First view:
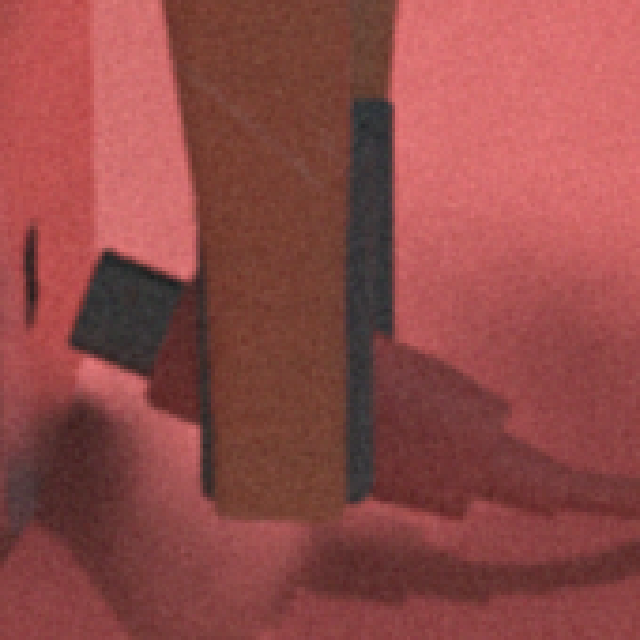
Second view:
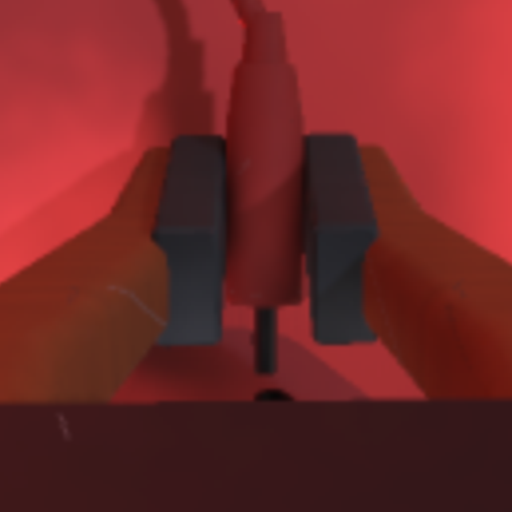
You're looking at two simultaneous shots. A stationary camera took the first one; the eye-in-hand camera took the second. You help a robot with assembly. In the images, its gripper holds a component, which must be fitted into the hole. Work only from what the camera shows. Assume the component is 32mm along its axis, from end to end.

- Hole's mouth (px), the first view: [30, 276]
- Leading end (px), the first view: [84, 296]
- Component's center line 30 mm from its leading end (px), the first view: [459, 451]
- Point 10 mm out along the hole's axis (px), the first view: [163, 294]
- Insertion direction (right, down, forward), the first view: [-0.98, -0.14, 0.15]
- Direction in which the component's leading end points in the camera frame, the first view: [-0.92, -0.38, 0.07]
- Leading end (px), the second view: [264, 368]
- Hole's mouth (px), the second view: [284, 408]
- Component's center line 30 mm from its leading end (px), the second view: [264, 87]
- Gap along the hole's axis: 3.8 mm
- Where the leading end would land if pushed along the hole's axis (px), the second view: [265, 402]
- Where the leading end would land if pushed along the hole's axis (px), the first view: [35, 289]
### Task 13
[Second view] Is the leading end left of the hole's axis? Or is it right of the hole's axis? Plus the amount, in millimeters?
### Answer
Left, 2.0 mm
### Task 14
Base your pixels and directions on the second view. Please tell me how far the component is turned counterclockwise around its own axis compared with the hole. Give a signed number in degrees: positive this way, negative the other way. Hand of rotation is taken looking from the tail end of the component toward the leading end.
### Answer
-26
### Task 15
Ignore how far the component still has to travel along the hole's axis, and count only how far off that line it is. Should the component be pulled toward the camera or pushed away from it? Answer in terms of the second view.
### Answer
pulled
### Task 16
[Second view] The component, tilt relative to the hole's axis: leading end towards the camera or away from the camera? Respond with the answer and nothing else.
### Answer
Towards
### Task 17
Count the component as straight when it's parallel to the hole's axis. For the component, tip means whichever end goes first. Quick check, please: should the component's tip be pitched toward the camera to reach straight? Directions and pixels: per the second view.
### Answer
No
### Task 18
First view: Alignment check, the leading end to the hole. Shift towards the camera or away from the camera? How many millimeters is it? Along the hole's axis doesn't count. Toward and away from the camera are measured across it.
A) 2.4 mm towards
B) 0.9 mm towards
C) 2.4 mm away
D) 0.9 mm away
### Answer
A
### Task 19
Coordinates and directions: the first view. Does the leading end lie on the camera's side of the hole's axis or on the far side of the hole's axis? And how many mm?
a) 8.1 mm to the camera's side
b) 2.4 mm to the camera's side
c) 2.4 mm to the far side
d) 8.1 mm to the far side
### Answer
c
